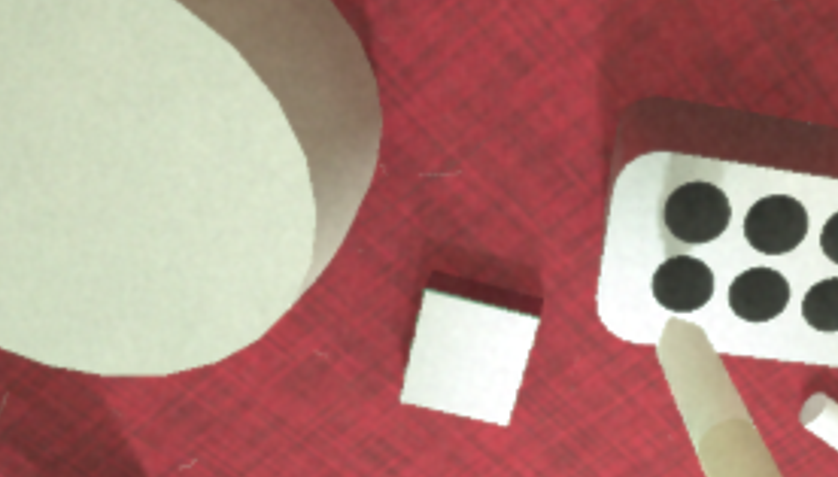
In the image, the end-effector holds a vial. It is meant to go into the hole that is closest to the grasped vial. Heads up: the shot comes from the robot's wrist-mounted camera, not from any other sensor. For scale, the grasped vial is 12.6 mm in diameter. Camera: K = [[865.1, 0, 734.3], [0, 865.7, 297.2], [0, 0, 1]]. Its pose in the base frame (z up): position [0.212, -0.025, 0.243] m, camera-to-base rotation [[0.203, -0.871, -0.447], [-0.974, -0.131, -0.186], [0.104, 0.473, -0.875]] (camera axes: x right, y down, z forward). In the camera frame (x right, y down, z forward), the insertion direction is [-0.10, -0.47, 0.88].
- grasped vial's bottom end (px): (671, 321)
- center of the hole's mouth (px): (683, 284)
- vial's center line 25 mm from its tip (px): (697, 376)
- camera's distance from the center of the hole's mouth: 21.9 cm
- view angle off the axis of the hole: 28°
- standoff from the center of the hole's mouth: 11.2 mm
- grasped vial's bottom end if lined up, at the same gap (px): (685, 306)
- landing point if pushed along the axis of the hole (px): (670, 299)
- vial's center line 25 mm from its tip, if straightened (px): (676, 378)
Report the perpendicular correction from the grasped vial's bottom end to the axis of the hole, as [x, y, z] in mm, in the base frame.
[4.7, -2.6, 0.0]
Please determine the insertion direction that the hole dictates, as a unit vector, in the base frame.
[0.00, 0.00, -1.00]
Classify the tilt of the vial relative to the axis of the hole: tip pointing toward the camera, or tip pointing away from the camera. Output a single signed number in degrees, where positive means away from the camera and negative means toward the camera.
-1
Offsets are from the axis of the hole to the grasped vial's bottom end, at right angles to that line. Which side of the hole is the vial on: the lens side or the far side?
the far side
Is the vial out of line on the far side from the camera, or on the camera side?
On the far side from the camera, 3.9 mm.
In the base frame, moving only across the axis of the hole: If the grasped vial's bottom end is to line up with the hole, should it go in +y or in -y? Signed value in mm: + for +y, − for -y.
-2.6
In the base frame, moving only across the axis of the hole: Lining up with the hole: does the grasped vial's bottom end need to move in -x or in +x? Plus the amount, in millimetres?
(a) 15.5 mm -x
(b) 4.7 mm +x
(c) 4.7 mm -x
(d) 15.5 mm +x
b
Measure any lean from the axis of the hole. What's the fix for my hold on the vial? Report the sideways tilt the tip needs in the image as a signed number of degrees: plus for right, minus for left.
11°
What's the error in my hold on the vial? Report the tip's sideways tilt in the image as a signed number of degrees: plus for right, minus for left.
-11°
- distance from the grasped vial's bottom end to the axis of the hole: 5.3 mm
